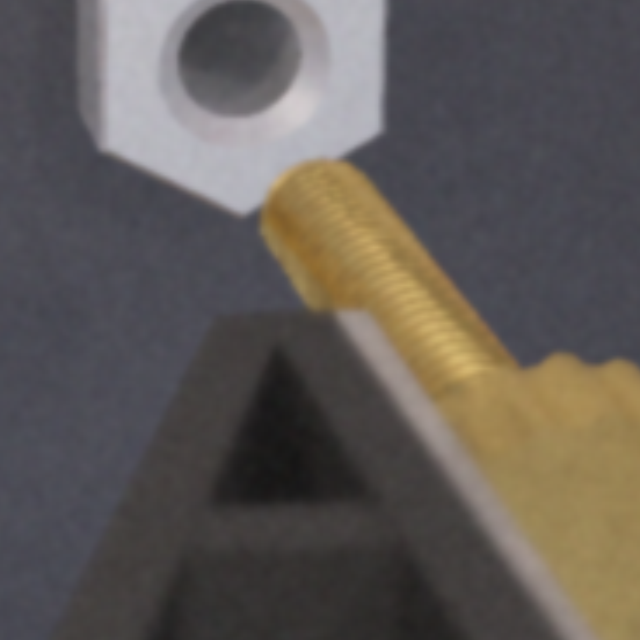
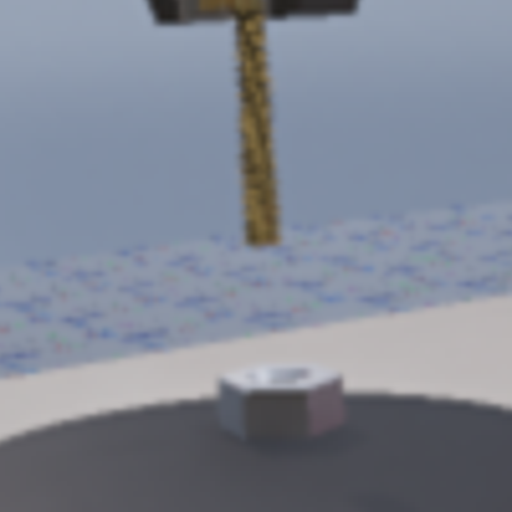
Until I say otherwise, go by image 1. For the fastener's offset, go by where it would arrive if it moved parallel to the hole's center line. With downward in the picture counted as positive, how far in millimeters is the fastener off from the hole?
+1 mm
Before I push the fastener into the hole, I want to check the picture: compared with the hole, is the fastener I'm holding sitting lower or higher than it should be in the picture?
lower
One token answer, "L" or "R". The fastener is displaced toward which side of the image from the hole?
L
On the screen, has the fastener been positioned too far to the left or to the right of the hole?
It has been positioned too far to the left.
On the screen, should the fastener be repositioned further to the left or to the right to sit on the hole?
It should be repositioned further to the right.
